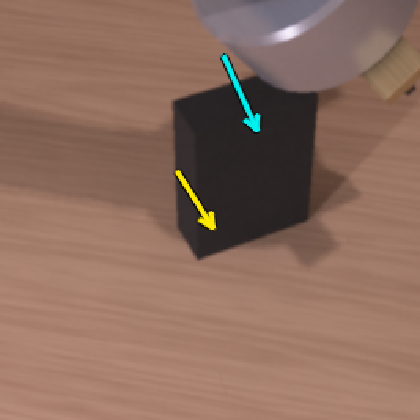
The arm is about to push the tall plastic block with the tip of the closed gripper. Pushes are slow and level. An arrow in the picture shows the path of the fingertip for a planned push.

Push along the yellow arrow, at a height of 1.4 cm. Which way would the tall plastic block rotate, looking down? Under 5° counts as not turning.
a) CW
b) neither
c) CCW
c
